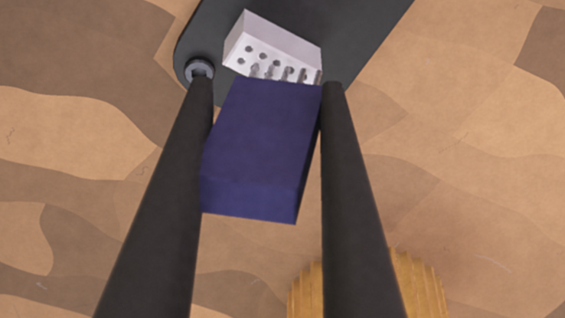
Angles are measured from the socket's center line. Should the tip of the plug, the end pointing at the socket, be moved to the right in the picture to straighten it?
No
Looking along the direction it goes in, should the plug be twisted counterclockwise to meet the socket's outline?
No.
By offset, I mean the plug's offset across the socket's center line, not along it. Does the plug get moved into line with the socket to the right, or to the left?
left
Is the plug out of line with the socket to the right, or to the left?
right
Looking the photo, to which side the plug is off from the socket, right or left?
Right
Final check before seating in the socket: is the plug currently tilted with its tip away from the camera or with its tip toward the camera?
It is tilted with its tip 4° away from the camera.
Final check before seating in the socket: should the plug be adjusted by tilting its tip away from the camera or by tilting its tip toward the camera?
It should be adjusted by tilting its tip 4° toward the camera.
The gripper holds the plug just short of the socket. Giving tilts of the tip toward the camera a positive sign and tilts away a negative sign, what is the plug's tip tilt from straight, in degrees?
-4°
